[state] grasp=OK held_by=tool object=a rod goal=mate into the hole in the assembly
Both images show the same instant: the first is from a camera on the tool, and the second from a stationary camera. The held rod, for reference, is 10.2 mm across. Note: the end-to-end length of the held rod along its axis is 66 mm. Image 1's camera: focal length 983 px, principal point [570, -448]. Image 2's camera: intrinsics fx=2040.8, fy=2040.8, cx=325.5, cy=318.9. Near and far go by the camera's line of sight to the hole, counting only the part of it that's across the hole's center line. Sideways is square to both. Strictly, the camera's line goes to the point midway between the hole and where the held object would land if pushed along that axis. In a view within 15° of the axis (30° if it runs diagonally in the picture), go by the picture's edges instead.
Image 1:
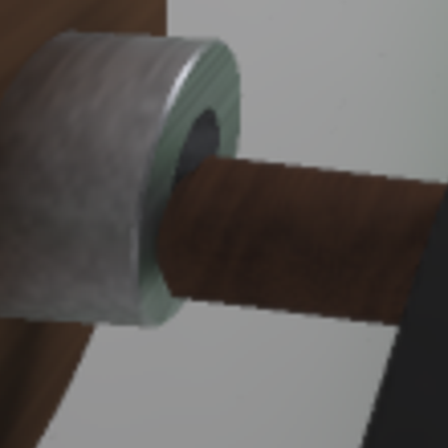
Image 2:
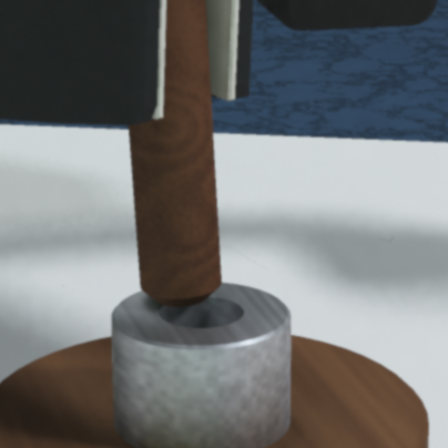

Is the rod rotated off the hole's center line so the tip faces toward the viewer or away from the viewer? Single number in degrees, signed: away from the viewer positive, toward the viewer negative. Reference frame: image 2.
+1
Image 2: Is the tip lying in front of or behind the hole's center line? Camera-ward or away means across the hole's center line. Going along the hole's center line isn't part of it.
behind
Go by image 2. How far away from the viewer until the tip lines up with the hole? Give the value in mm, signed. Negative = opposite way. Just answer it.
-4
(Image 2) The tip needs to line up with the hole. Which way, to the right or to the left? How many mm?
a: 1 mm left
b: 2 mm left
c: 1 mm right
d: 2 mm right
d
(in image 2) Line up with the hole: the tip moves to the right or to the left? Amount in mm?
2 mm right
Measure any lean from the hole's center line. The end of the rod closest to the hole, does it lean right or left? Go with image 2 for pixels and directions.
It leans right.
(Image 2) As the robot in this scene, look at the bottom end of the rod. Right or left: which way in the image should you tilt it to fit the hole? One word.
left
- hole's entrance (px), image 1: [195, 174]
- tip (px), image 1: [174, 221]
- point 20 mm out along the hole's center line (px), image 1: [413, 188]
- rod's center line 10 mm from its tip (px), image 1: [288, 235]
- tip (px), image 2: [181, 297]
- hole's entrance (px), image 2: [201, 312]
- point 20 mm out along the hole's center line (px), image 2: [200, 155]
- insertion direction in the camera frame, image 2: [-0.02, 0.93, 0.37]
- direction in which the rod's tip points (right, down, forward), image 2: [0.03, 0.92, 0.39]
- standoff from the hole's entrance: 0 mm
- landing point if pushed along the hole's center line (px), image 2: [181, 299]
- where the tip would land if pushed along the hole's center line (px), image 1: [170, 221]
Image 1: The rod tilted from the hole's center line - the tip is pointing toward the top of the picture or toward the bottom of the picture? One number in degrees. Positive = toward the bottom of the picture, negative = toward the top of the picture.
-3
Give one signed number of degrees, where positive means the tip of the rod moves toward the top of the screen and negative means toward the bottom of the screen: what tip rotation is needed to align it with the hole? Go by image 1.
-3
